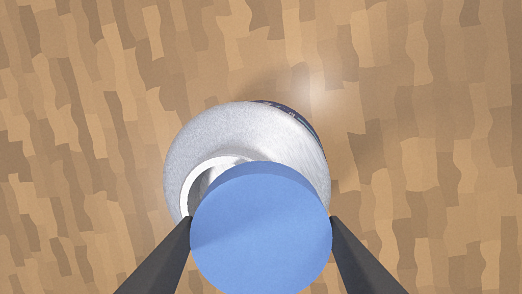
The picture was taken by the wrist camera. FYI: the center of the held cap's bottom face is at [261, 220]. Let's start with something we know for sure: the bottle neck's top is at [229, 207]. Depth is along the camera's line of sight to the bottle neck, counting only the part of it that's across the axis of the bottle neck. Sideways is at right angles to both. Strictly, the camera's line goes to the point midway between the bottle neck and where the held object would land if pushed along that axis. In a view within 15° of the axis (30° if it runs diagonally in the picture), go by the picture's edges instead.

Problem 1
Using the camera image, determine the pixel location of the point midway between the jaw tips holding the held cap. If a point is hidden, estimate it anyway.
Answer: [260, 227]
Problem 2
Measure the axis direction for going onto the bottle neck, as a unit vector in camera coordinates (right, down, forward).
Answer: [0.15, -0.16, 0.97]
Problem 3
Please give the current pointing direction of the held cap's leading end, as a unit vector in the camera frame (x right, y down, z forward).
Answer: [0.00, -0.24, 0.97]
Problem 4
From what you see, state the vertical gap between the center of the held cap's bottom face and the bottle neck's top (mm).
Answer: 5
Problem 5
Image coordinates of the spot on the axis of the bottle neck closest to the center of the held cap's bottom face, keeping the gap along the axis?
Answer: [226, 211]
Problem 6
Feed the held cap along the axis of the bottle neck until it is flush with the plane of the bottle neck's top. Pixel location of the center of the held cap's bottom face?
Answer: [262, 216]
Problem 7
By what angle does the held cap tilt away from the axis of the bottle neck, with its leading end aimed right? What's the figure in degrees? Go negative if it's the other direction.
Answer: -10
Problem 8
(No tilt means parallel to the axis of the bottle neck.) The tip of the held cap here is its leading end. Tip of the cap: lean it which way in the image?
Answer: Right
